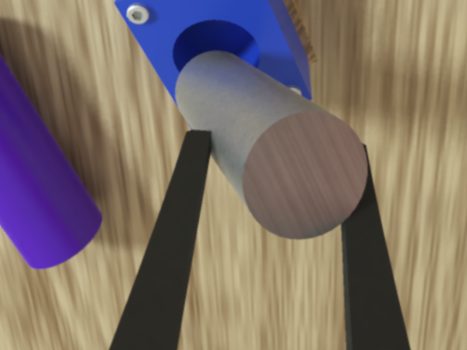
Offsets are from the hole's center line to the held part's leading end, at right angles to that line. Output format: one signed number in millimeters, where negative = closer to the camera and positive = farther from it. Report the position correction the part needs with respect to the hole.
-4
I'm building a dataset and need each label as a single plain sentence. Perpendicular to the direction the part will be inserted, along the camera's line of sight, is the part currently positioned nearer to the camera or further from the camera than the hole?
It is positioned further from the camera.
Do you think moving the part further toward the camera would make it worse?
No
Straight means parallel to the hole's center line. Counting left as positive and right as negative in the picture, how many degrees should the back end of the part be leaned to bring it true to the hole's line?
13°
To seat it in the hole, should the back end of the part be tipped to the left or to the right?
left
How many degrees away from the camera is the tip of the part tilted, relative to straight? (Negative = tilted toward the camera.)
30°
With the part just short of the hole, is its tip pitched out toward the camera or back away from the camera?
Back away from the camera
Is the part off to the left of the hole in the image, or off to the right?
It's off to the right.
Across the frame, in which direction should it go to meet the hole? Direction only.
left
